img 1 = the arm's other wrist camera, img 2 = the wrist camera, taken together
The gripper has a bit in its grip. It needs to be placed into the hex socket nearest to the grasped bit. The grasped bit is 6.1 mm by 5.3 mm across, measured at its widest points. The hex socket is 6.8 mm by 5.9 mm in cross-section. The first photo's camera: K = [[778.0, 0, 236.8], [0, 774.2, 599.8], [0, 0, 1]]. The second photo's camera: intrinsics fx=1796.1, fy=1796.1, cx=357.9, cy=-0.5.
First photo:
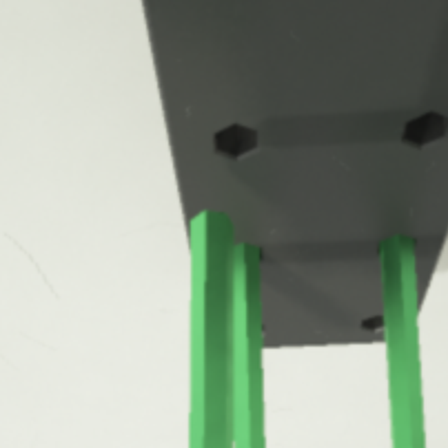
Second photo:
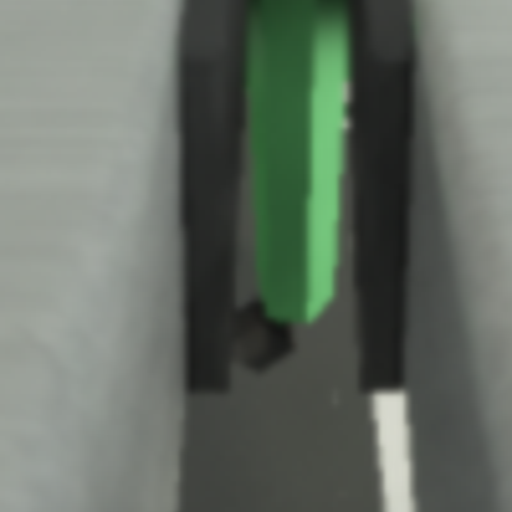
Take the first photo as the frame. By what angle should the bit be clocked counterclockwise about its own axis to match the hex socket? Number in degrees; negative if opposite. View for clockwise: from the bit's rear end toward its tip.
-15
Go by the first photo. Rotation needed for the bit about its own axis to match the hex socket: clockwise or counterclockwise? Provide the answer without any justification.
Clockwise
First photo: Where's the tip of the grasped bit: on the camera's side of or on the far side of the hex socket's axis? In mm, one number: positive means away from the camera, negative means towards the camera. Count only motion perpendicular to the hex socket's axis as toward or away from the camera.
-1.2
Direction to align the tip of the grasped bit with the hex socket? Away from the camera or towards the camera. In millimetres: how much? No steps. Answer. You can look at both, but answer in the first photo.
Away, 1.2 mm
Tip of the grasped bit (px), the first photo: (212, 221)
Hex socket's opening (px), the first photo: (236, 142)
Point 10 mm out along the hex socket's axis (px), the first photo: (238, 207)
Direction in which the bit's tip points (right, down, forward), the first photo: [0.00, -0.99, 0.14]
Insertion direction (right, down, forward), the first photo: [-0.03, -0.99, 0.14]
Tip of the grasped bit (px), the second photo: (295, 291)
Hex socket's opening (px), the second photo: (256, 333)
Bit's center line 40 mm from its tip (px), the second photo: (296, 55)
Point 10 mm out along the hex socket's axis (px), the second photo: (251, 292)
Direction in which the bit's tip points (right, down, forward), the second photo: [-0.03, 0.50, 0.86]
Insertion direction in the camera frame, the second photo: [0.00, 0.50, 0.87]
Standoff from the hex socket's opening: 12.9 mm
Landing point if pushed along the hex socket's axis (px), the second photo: (298, 344)
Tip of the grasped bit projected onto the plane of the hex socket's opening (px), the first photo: (210, 137)
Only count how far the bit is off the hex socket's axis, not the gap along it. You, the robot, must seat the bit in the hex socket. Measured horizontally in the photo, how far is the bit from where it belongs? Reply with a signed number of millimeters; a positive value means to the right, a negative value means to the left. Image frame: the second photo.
+3.5 mm
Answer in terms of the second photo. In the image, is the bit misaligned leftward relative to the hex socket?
No
